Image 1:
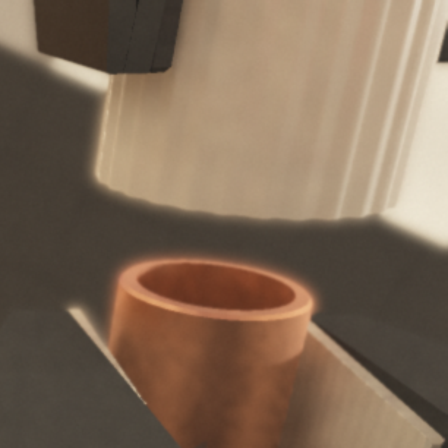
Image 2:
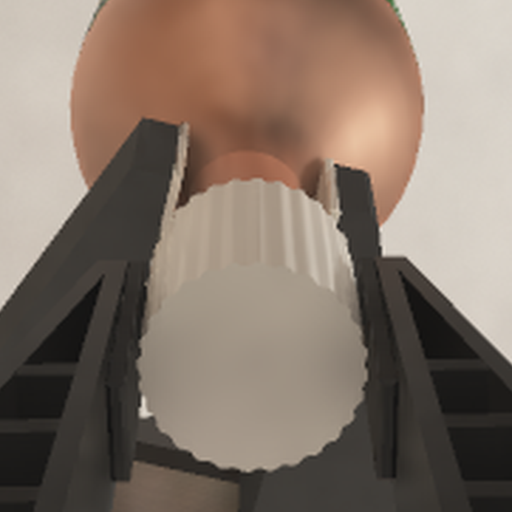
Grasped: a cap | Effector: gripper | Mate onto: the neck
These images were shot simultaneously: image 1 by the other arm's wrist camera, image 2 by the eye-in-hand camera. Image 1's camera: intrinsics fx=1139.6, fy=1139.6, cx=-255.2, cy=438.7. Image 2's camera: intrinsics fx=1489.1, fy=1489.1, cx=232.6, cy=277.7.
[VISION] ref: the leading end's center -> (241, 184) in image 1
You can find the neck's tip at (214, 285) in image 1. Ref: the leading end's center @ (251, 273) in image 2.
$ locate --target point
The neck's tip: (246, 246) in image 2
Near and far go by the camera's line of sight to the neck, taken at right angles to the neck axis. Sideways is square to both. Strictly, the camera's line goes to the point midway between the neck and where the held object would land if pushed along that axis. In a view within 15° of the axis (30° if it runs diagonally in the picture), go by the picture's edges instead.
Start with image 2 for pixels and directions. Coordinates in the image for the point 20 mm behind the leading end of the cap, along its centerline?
(252, 349)
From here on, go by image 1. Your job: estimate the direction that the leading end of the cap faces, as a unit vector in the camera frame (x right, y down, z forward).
[-0.01, 0.90, 0.43]
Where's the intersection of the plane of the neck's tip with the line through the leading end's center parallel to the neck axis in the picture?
(220, 284)
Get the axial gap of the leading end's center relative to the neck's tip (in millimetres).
8.0 mm
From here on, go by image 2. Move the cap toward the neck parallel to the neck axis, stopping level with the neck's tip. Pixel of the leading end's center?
(251, 245)
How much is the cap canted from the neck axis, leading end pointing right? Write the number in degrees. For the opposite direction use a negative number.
0
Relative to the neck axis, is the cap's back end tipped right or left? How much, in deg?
0°
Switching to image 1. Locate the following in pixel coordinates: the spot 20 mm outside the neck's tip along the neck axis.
(268, 20)
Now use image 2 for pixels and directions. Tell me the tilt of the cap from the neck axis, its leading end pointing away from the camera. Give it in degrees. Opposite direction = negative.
1
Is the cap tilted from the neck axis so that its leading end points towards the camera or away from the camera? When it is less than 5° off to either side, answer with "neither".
neither
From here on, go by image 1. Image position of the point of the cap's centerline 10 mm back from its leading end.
(267, 48)
